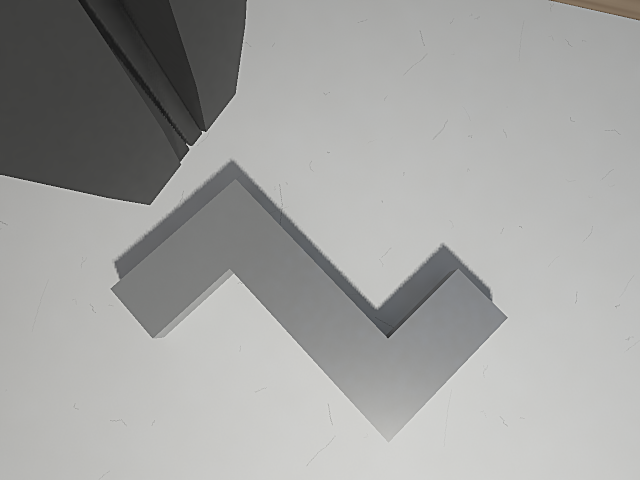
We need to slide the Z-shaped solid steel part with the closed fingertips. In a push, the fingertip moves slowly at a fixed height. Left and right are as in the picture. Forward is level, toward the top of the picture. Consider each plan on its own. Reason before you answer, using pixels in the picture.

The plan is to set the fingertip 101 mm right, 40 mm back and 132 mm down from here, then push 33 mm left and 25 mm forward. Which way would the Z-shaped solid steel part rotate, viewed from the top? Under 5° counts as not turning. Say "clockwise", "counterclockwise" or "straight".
Center of mass: (308, 303)
Path: (526, 367) to (439, 303)
Looking along the push, its line passes 33 mm right of the center of mass.
Pushing on the right turns it counterclockwise.
Answer: counterclockwise

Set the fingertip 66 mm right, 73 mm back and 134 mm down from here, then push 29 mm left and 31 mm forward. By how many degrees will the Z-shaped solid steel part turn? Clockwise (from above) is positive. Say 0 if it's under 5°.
Center of mass: (308, 303)
Path: (443, 455) to (367, 374)
Looking along the push, its line passes 2 mm left of the center of mass.
That leaves almost no lever to turn it.
Answer: 0
